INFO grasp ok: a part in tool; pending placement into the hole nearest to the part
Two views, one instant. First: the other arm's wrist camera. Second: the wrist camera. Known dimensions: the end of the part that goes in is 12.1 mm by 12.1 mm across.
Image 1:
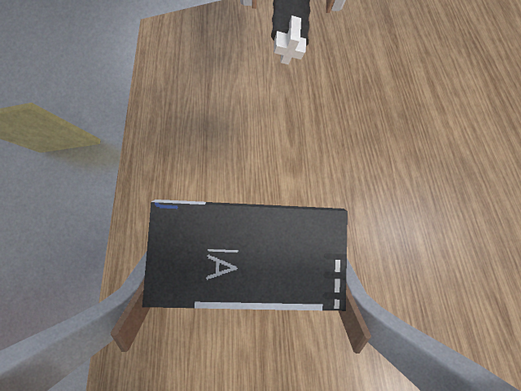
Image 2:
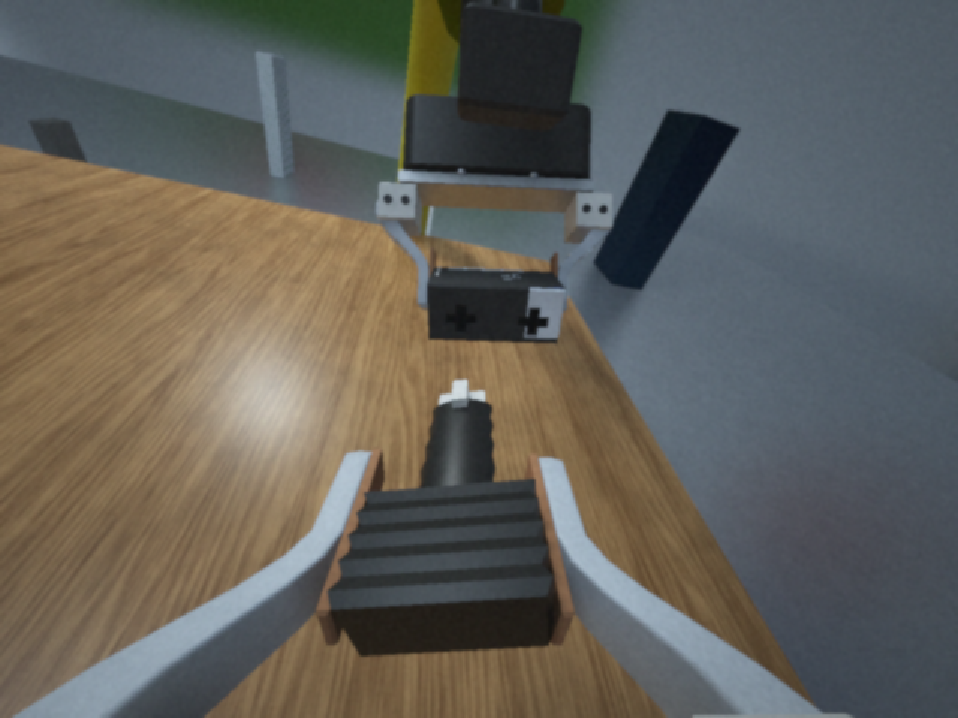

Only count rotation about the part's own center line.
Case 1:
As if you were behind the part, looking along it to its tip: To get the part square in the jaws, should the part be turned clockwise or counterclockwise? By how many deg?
clockwise, 11 degrees
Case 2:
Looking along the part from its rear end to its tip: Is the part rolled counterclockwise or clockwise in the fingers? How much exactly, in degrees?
counterclockwise, 11 degrees
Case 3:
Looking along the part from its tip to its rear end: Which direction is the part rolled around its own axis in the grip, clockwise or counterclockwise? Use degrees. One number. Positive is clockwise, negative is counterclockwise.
11
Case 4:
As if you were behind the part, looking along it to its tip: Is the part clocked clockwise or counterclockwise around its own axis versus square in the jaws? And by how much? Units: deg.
counterclockwise, 11 degrees
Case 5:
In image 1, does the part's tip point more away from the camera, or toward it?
toward
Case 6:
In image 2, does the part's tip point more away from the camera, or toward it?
away
